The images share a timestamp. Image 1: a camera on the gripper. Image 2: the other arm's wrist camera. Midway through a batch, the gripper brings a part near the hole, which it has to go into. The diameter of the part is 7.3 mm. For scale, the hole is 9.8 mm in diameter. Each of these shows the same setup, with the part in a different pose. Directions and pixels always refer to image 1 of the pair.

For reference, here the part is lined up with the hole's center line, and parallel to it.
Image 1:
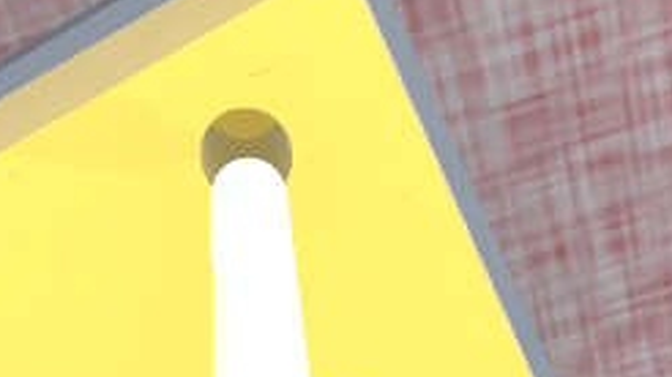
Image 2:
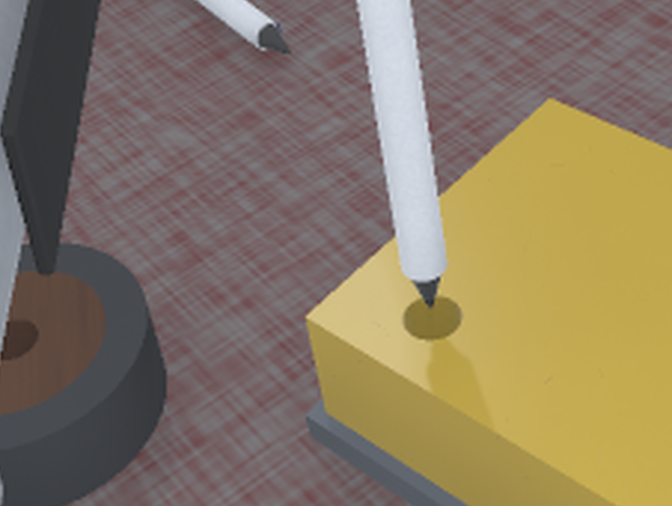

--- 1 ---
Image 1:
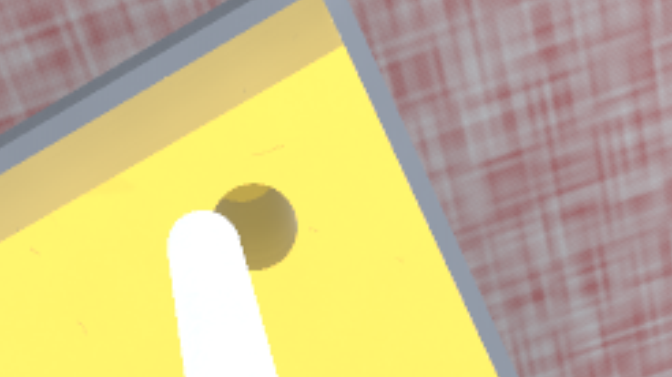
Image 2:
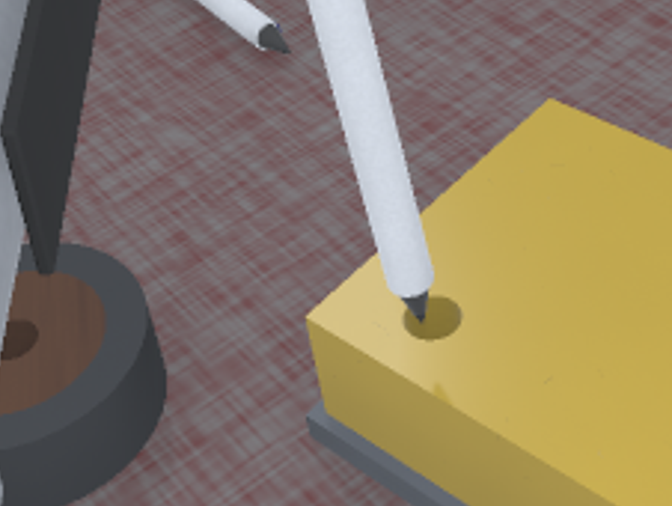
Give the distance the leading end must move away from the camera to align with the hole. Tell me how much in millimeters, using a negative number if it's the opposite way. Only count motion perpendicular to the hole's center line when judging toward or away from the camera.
4
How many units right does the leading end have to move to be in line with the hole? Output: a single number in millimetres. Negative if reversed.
6
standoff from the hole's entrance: 7 mm
